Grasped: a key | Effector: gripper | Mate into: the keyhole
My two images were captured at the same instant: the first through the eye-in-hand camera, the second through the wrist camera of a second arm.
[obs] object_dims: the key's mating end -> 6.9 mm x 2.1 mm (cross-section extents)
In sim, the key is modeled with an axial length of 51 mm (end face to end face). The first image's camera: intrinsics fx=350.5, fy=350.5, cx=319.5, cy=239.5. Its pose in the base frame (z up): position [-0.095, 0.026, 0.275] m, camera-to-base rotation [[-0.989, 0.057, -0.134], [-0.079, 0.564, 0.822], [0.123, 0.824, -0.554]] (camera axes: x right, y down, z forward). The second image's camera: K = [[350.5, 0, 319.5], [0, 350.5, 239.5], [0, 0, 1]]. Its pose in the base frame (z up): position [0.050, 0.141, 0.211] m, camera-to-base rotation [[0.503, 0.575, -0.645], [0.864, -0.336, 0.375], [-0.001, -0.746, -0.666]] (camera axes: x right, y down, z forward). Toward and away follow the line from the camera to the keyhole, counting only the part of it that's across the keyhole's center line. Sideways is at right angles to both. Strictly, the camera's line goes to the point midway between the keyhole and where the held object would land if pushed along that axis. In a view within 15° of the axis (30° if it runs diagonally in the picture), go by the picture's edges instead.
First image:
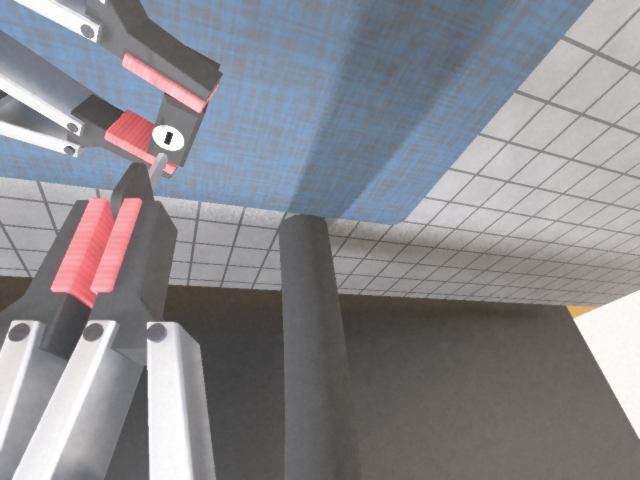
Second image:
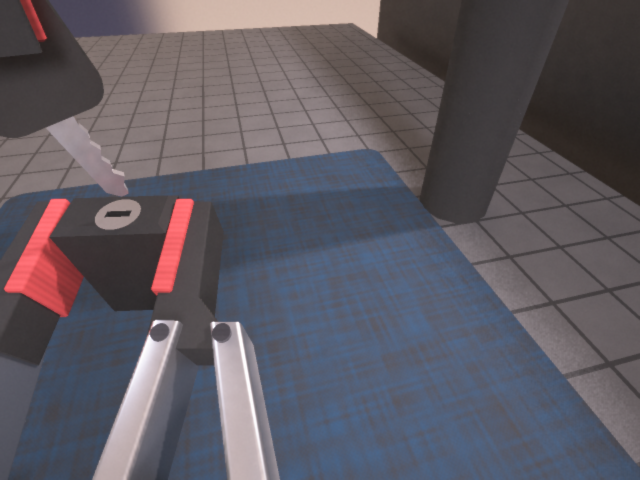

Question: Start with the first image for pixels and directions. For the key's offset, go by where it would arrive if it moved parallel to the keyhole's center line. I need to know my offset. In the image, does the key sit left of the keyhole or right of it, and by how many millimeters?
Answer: Right of it, 1 mm
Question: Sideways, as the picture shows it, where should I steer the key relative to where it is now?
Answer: Further left
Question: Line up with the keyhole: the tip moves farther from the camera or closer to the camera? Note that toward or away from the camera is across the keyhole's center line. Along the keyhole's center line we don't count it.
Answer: closer
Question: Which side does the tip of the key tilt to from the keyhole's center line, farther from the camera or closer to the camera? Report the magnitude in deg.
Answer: farther, 10.1°
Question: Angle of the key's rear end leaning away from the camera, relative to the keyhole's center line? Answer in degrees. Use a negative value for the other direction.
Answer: -10.1
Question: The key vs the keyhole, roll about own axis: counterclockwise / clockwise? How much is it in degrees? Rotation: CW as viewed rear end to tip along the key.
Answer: counterclockwise, 24.4°
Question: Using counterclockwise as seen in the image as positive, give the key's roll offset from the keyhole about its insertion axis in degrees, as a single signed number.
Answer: 24.4
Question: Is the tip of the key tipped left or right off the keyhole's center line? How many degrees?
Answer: right, 3.9°
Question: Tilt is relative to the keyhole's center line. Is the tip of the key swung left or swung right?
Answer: It's swung right.
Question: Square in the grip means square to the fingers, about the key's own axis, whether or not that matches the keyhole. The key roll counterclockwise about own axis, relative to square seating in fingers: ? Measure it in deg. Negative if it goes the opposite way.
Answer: -6.6
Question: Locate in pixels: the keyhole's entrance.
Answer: [168, 138]
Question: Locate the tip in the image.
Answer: [164, 157]
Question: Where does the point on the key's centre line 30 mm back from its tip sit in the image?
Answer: [143, 196]
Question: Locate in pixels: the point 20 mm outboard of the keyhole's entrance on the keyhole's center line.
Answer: [156, 168]
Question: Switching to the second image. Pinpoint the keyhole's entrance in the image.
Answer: [118, 214]
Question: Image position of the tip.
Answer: [124, 192]
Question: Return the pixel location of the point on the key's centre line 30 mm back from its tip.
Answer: [40, 97]
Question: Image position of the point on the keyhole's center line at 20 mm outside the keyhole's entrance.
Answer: [84, 158]
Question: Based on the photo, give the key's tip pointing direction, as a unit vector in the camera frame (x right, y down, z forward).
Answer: [0.18, 0.60, 0.78]
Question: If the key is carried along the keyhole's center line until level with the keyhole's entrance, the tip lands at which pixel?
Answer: [134, 210]
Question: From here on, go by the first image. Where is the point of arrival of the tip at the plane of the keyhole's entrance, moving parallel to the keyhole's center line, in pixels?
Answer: [168, 146]
